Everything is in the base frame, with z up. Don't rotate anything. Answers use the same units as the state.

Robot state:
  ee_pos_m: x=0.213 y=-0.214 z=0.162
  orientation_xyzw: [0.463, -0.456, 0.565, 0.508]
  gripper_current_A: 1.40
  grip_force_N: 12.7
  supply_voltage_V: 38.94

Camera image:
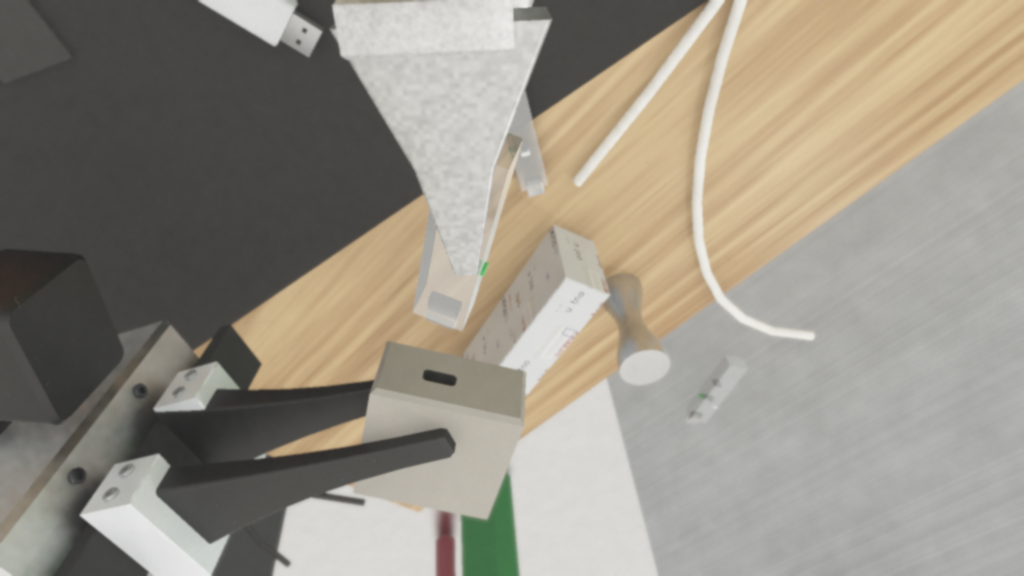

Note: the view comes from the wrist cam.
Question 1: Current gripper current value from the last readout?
1.40 A
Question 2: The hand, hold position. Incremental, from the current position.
x=0.000 y=0.000 z=0.000
